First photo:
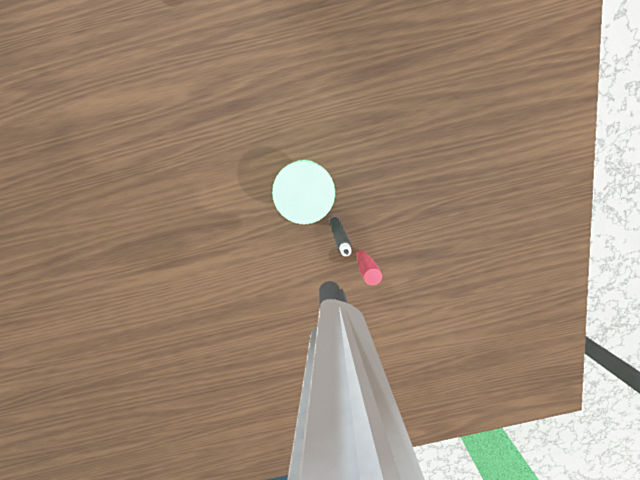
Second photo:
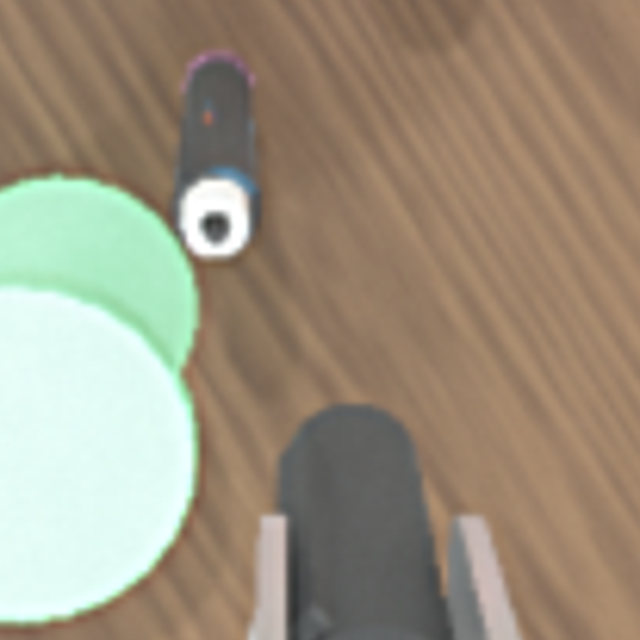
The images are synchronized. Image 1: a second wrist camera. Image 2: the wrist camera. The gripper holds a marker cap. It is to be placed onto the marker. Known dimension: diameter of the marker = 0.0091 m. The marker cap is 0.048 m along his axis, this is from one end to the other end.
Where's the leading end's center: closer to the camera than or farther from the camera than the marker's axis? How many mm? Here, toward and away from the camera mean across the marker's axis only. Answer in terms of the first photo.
5.4 mm farther
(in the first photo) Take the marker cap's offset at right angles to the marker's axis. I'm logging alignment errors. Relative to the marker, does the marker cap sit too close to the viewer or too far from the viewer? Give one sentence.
It sits too far from the viewer.
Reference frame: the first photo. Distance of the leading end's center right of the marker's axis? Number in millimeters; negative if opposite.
-19.1
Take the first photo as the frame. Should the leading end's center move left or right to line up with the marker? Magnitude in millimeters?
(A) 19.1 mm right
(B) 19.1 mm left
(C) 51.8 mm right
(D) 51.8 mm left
A
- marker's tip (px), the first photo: (347, 253)
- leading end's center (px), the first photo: (329, 290)
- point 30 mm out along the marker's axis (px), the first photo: (352, 268)
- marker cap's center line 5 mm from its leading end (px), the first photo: (330, 294)
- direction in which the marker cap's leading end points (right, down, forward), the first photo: [-0.03, -0.26, 0.96]
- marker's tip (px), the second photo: (215, 236)
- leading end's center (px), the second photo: (351, 463)
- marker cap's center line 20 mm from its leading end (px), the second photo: (360, 549)
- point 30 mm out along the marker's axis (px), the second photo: (214, 306)
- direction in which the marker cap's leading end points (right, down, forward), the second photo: [0.00, -0.22, 0.98]
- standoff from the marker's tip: 43.5 mm
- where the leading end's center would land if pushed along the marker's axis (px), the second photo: (328, 335)
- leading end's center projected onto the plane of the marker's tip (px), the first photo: (325, 265)
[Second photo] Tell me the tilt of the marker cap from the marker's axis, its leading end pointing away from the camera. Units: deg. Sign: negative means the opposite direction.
-1
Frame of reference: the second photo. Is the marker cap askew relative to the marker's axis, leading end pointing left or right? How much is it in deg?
2 degrees right
